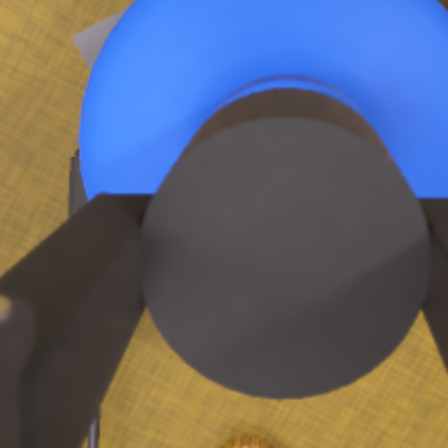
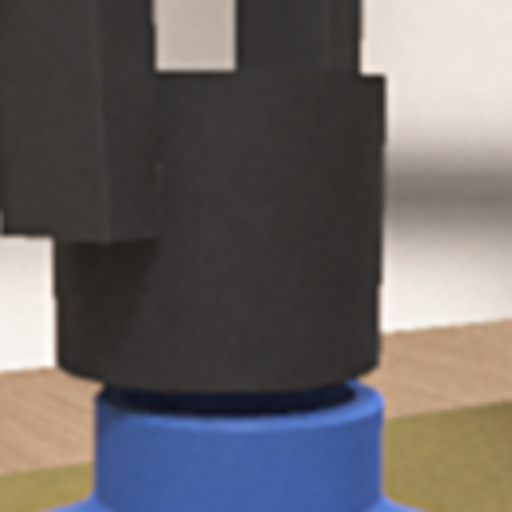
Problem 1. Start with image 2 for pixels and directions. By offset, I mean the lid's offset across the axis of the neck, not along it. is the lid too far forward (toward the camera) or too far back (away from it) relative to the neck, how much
too far back, 1.2 mm
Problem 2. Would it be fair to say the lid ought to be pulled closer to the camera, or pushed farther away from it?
pulled
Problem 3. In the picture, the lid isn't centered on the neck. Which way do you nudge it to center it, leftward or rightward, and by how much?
Rightward, 1.9 mm
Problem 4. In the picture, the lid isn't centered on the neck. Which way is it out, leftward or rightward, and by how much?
Leftward, 1.9 mm
